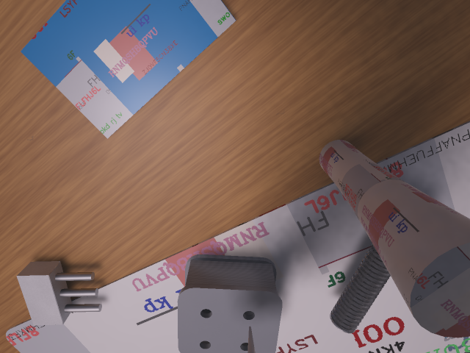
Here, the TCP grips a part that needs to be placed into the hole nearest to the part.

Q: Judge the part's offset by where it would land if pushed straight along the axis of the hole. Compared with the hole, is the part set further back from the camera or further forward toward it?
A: Further forward
